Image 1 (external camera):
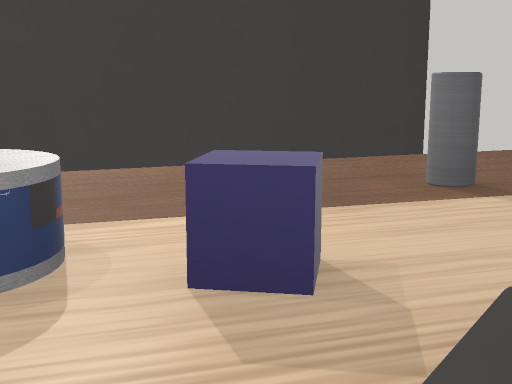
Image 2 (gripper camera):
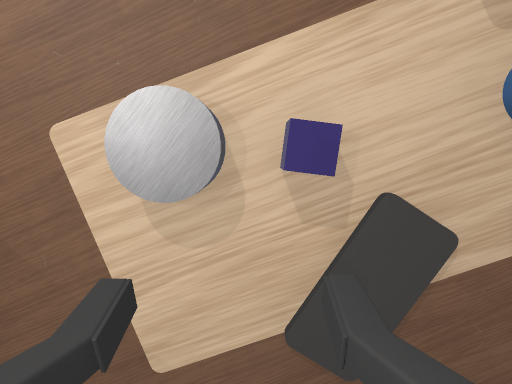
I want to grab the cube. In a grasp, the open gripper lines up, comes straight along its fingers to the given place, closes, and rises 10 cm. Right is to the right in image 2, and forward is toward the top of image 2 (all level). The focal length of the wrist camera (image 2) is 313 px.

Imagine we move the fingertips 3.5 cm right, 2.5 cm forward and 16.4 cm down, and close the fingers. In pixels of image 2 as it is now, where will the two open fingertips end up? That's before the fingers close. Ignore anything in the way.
[254, 174] and [325, 172]

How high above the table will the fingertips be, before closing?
0.9 cm

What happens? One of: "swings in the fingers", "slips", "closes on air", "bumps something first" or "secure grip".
bumps something first

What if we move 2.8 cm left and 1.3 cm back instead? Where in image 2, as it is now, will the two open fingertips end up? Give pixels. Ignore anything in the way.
[50, 332] and [233, 329]

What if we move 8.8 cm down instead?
[193, 226] and [291, 224]

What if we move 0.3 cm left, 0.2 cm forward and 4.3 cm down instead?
[164, 244] and [294, 242]

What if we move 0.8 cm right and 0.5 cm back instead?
[159, 308] and [346, 305]
